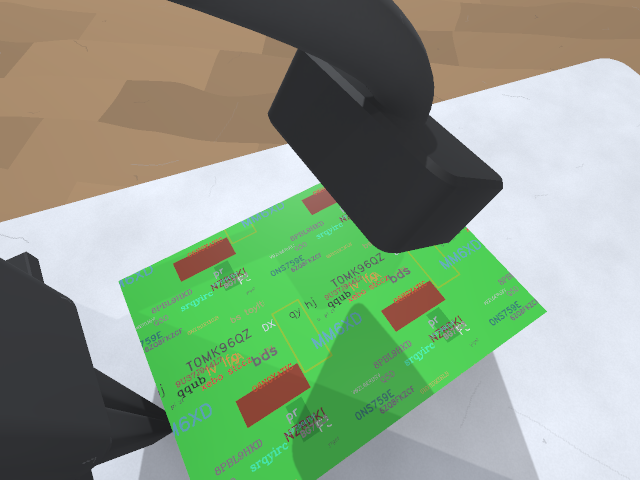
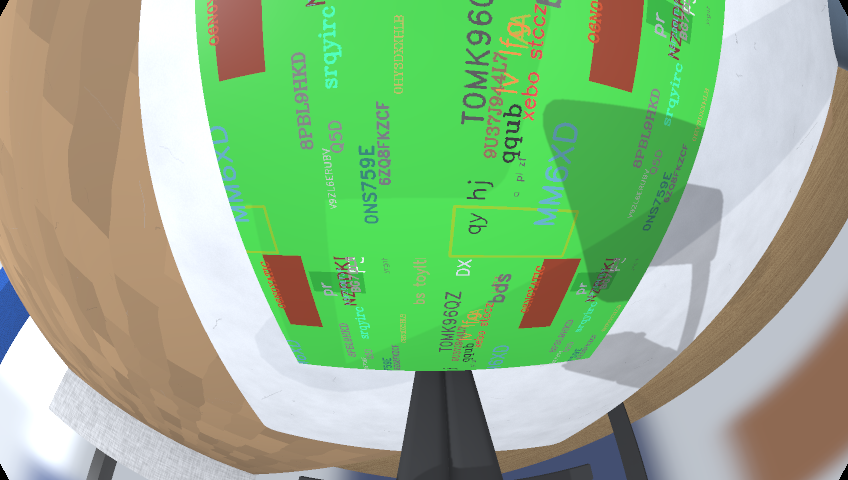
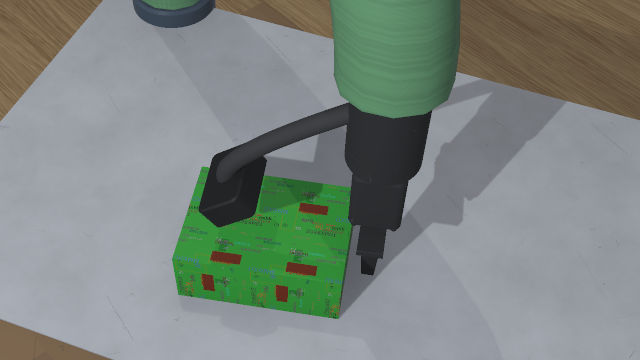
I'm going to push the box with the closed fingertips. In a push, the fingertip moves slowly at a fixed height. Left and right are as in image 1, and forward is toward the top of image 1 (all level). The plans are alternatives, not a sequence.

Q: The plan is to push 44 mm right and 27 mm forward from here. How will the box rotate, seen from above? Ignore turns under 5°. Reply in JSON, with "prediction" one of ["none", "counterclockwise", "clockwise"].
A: {"prediction": "none"}

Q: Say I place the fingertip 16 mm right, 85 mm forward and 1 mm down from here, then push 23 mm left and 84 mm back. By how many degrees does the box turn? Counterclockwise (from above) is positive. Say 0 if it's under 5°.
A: 27

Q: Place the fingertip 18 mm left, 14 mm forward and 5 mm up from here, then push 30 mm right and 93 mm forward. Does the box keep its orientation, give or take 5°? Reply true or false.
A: false

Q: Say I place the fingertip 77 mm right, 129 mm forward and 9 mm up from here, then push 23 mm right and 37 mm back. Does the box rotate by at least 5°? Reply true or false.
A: true

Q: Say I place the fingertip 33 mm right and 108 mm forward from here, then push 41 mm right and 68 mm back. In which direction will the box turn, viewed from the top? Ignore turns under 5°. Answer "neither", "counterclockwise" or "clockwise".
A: neither

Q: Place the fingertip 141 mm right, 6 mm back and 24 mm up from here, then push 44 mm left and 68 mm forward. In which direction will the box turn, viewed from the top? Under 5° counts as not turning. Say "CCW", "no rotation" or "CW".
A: CCW
